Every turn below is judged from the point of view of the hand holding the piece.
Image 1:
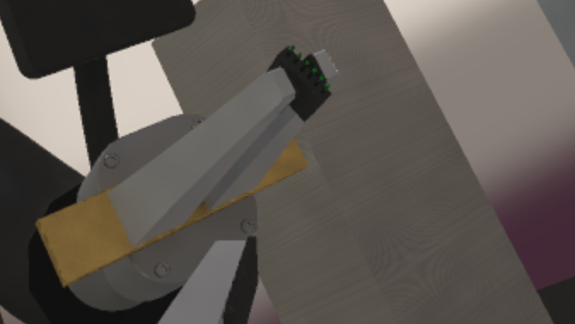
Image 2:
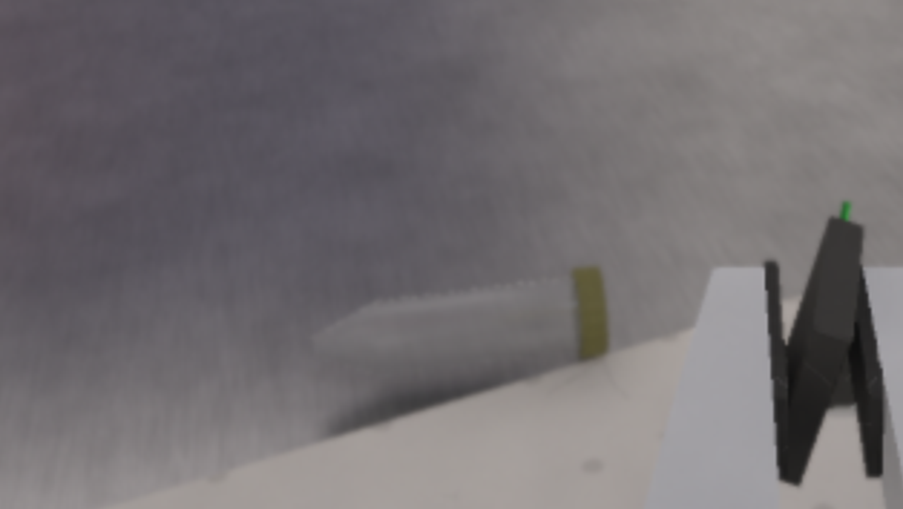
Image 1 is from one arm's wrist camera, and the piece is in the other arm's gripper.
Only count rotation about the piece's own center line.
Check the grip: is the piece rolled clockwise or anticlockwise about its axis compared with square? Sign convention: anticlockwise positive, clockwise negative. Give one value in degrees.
-15
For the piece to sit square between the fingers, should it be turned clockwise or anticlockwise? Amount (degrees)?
anticlockwise, 15°
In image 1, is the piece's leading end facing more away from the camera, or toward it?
toward
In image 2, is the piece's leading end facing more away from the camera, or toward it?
away
